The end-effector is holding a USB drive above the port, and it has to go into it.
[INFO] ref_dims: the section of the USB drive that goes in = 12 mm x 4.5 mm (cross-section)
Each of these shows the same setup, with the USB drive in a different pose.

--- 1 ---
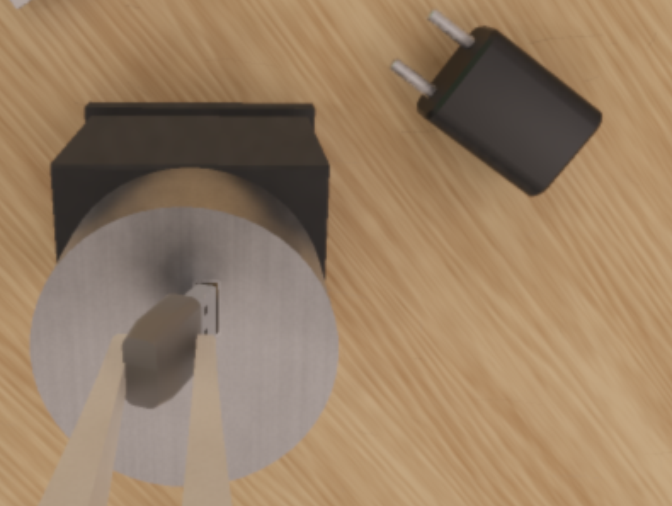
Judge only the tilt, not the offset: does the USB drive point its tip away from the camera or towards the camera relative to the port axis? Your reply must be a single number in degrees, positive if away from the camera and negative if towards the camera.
-2

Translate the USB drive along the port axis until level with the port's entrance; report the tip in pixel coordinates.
(207, 307)

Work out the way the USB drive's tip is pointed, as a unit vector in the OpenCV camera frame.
[0.36, -0.31, 0.88]

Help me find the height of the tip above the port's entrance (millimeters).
1.0 mm

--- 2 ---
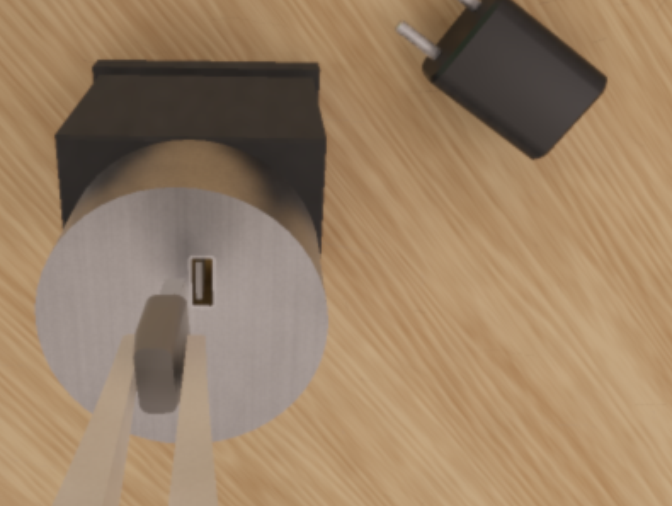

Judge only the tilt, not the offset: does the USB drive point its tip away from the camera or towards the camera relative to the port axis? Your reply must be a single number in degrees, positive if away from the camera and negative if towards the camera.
0

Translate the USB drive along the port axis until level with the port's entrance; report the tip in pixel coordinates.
(181, 281)

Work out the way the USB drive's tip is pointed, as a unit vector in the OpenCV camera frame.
[0.06, -0.40, 0.92]

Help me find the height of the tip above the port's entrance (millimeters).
10.3 mm
